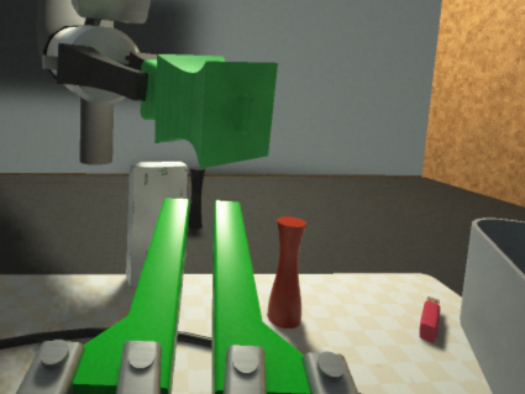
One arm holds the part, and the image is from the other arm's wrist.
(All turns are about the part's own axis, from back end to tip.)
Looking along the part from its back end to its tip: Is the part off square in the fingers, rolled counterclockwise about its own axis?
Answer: No
